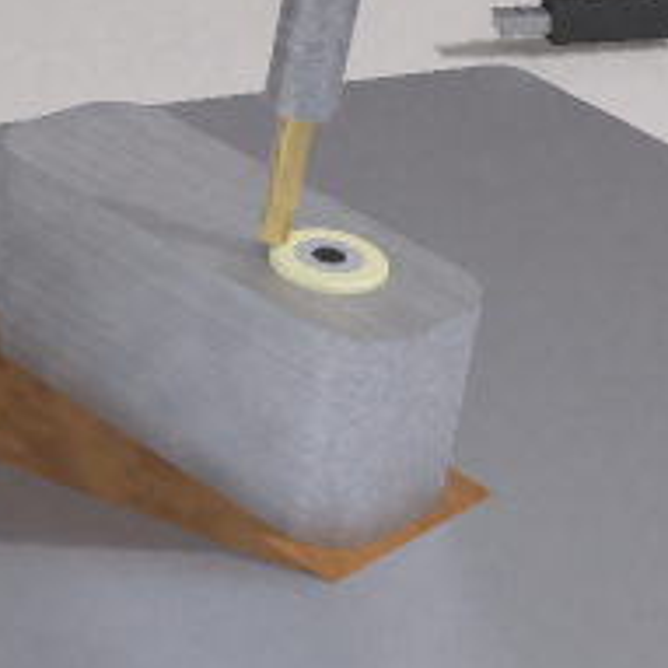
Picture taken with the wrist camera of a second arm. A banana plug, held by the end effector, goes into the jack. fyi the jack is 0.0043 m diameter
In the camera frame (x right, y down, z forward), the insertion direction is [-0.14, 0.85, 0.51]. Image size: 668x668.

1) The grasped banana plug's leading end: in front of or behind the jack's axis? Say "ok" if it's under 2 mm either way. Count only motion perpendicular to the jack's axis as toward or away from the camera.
ok

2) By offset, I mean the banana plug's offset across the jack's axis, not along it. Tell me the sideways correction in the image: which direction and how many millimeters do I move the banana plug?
Right, 7.1 mm

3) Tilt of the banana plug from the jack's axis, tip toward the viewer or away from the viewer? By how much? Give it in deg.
1 deg toward

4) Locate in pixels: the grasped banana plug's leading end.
[271, 241]

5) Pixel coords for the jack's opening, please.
[329, 255]

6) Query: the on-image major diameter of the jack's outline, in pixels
36

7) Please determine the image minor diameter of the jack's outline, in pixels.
16

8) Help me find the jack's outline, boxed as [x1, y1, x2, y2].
[311, 247, 346, 264]

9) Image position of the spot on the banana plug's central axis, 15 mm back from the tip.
[294, 129]

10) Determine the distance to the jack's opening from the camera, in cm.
26.2 cm

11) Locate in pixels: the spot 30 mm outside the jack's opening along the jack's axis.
[367, 22]

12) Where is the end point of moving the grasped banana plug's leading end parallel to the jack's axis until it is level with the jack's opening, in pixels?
[271, 243]
